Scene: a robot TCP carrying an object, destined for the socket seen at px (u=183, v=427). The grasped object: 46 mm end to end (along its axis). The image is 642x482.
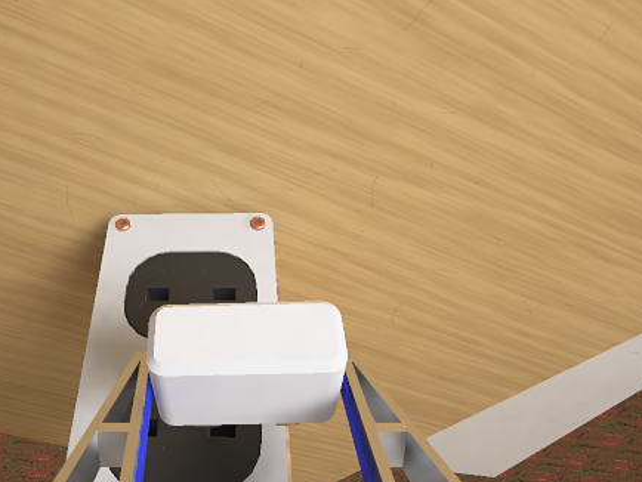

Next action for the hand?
Shift the object 17.6 mm left and 2.0 mm to the far side. Then guide it straight in.

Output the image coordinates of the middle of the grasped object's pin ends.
(246, 419)

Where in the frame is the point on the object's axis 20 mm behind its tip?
(246, 386)

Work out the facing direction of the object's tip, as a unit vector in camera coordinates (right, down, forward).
[0.05, 0.71, 0.71]

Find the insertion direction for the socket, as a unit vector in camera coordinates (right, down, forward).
[0.05, 0.71, 0.71]

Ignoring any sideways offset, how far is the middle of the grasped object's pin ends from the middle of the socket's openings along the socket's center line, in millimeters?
5.2 mm

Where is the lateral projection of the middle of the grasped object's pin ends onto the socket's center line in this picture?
(181, 419)

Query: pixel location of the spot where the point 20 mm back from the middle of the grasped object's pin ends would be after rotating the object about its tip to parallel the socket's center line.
(246, 386)
